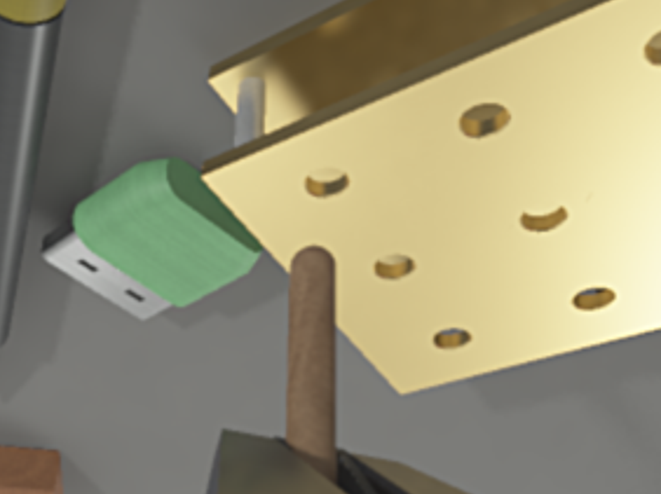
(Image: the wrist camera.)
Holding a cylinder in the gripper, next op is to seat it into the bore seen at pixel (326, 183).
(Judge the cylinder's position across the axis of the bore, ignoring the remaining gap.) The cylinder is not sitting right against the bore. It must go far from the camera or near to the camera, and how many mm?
Far from the camera, by 13 mm.

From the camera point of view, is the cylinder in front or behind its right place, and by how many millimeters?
In front, 13 mm

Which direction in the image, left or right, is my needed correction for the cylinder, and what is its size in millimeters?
Right, 2 mm

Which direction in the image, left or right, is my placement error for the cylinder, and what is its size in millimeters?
Left, 2 mm
